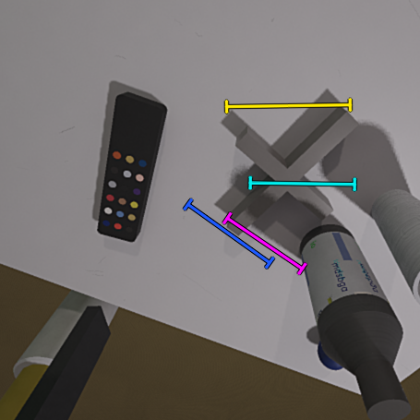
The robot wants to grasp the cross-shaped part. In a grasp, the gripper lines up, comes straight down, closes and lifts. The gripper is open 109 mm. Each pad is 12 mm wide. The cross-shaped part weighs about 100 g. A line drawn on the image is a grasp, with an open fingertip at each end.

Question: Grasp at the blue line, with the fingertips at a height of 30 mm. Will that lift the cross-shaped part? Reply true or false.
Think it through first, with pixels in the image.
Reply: Open fingertips: [188, 204] and [269, 262]
Way in: clear.
Between the pads: nothing. They close 3 mm short of it.
Answer: false
